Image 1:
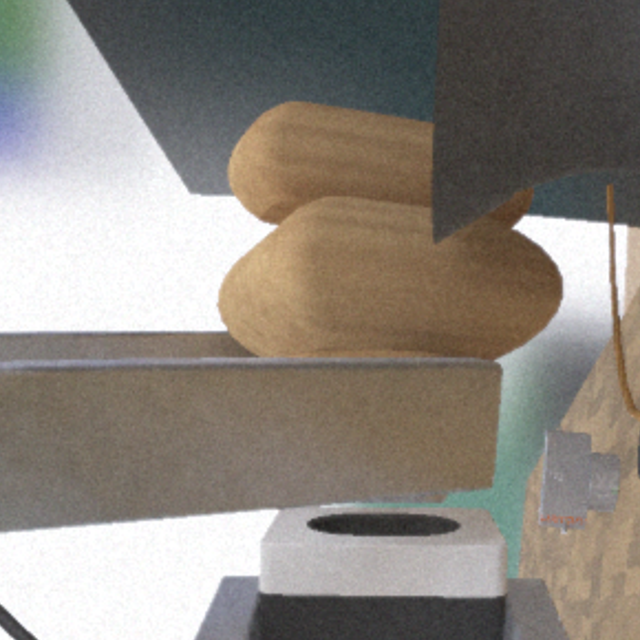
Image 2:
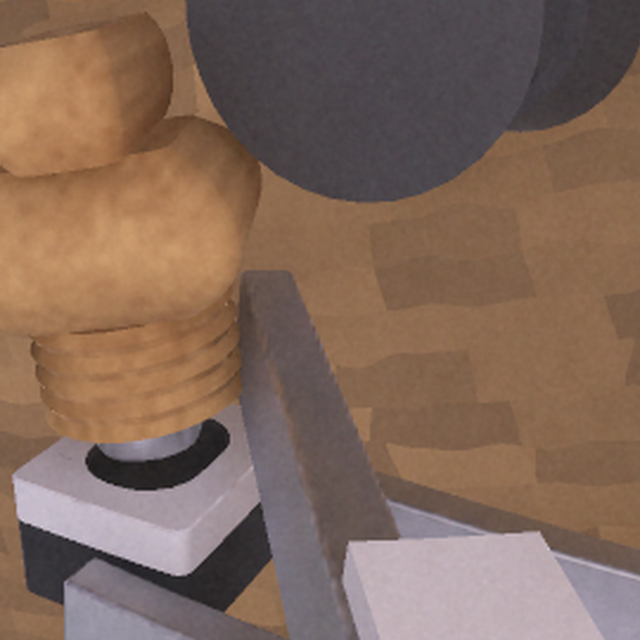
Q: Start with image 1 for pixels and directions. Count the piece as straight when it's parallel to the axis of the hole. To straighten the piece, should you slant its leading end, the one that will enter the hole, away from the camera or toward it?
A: away
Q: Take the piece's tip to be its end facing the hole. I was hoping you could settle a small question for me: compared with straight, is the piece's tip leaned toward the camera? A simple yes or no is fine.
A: Yes
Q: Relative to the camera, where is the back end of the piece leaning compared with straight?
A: Away from the camera
